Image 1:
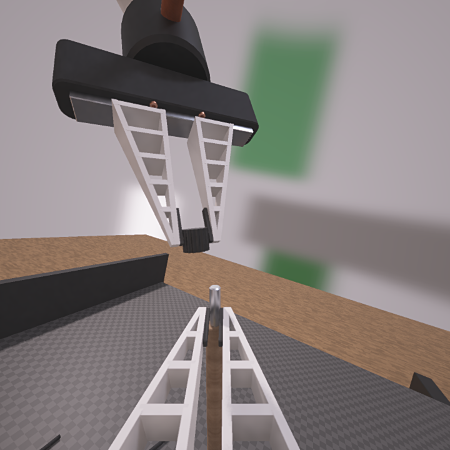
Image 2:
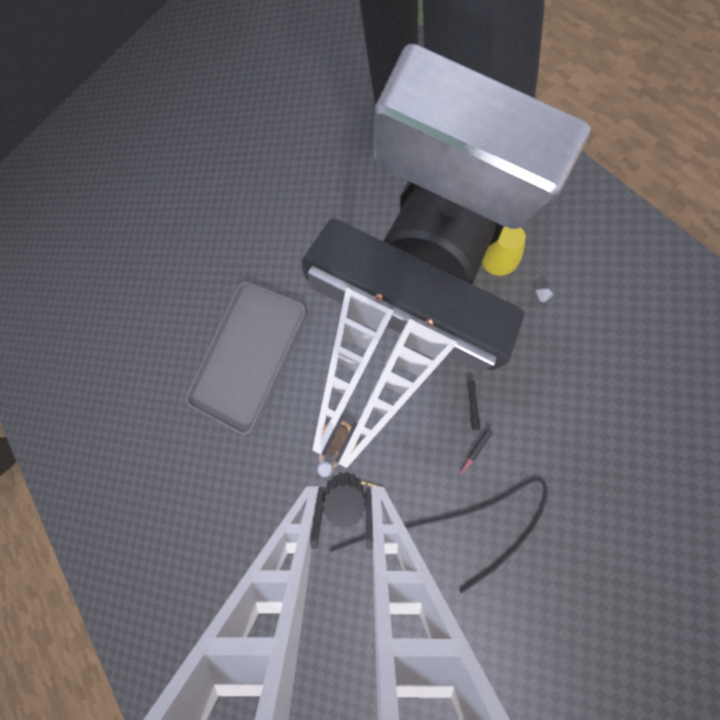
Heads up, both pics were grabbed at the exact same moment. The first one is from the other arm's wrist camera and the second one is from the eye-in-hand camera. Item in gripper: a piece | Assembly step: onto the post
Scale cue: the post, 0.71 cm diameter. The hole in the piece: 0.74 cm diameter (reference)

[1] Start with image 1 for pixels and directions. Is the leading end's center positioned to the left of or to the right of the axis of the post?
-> Left
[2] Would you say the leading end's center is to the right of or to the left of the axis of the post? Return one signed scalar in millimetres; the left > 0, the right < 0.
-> 11
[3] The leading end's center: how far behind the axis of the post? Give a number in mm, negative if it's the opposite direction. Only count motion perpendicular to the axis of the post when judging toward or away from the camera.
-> -2
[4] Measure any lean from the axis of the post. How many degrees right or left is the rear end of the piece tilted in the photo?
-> 4° left.
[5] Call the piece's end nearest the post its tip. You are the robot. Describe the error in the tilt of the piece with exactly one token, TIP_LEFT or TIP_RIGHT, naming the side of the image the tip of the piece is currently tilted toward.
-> TIP_RIGHT
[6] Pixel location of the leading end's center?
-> (196, 250)
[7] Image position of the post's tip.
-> (214, 286)
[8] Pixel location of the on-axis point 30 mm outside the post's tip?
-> (214, 239)
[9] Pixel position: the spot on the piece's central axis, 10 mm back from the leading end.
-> (195, 234)
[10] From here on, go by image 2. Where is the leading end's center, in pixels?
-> (344, 490)
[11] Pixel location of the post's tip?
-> (324, 469)
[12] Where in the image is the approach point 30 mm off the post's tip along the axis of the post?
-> (315, 490)
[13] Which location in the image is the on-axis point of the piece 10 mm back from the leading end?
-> (344, 501)
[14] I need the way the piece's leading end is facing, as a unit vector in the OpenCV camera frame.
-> [-0.04, -0.01, 1.00]
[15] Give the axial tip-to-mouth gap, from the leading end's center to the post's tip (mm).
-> 24
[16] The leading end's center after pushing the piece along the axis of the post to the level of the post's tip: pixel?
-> (347, 474)
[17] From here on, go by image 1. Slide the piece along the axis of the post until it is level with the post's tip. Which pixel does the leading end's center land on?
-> (197, 288)
